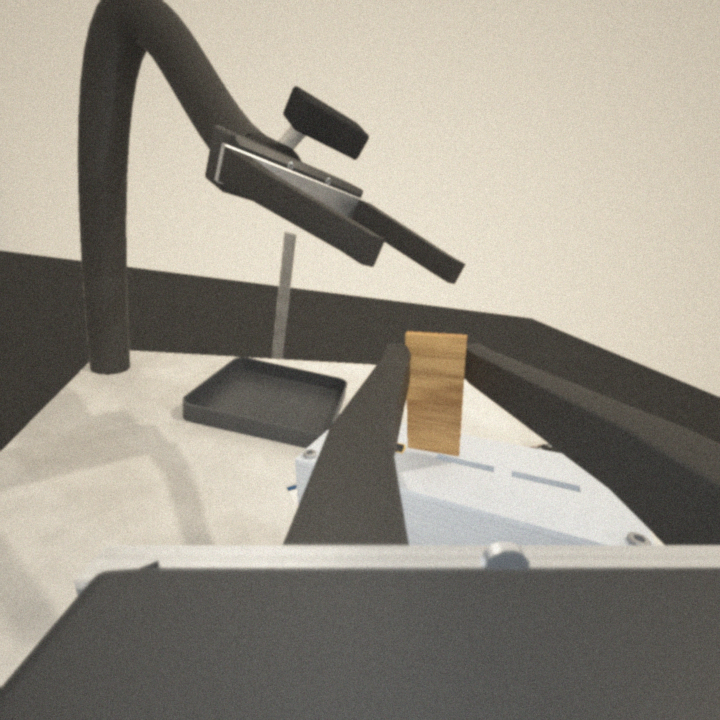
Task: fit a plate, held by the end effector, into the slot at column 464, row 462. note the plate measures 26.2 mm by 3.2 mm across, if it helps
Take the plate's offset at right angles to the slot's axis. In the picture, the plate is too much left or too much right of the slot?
Too much left
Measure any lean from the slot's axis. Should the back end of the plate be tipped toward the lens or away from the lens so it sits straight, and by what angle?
Away from the lens, 9.6°
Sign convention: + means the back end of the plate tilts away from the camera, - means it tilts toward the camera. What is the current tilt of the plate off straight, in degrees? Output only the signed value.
-9.6
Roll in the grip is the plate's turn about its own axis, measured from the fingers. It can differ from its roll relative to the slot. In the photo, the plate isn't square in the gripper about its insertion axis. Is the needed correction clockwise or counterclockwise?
Counterclockwise
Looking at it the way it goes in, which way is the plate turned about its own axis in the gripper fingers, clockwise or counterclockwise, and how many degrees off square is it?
19.6° clockwise
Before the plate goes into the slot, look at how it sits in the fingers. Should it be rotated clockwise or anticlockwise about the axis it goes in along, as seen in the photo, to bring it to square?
It should be rotated anticlockwise.
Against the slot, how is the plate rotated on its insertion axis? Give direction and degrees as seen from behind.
Anticlockwise 4.4°
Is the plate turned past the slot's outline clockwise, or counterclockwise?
counterclockwise
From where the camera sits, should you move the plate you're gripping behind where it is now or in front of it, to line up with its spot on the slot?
In front
